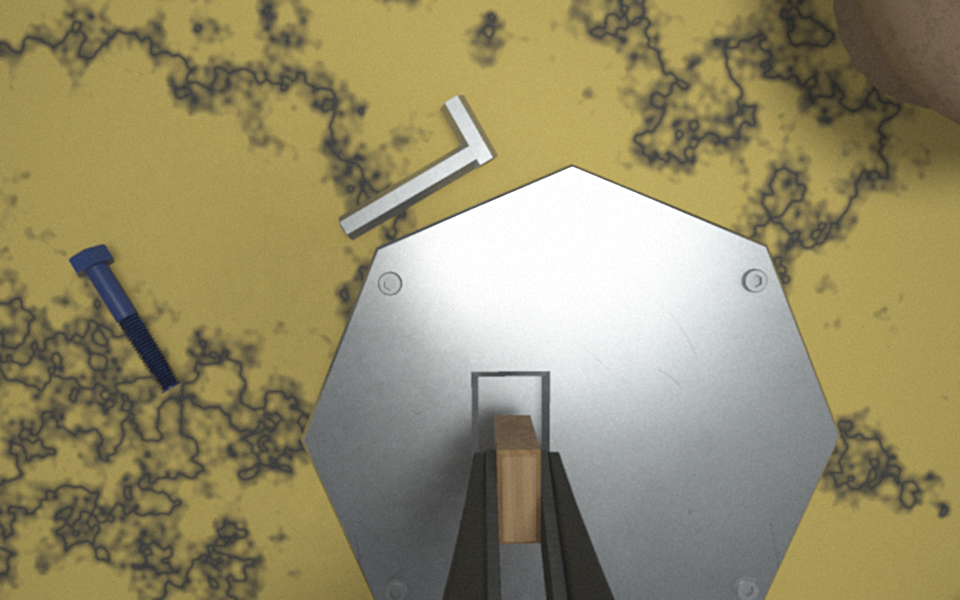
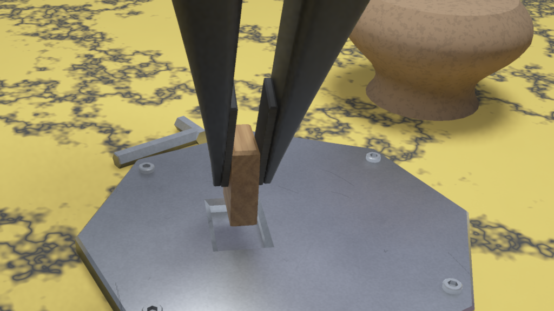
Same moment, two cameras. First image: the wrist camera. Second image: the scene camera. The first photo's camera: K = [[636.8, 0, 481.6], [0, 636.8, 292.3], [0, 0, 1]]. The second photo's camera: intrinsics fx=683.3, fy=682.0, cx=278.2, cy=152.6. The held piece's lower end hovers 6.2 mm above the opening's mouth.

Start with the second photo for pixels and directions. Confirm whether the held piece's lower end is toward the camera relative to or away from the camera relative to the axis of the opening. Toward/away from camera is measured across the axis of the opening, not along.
toward
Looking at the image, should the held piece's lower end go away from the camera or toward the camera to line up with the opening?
away
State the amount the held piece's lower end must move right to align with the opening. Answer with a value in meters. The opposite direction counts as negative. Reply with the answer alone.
-0.0005
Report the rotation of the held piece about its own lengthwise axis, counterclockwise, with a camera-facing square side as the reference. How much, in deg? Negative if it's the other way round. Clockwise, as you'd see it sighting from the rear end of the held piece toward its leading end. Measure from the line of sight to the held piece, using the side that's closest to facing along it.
9
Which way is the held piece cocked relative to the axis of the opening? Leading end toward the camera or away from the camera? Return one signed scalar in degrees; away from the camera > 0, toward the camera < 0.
0
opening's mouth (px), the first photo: (510, 430)
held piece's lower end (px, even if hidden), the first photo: (512, 453)
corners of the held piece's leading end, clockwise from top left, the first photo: (498, 418), (525, 418), (525, 487), (499, 487)
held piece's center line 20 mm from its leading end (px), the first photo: (517, 489)
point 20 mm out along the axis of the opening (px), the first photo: (515, 461)
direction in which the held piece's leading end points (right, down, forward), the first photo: [0.00, -0.08, 1.00]
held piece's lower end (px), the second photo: (239, 210)
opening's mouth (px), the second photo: (237, 222)
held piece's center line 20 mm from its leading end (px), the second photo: (241, 151)
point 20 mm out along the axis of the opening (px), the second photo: (239, 165)
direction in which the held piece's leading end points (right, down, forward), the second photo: [-0.05, 0.87, 0.49]
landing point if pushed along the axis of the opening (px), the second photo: (238, 227)
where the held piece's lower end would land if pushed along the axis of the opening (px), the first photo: (510, 444)
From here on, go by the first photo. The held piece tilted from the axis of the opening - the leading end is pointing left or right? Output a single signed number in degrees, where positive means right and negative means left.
0
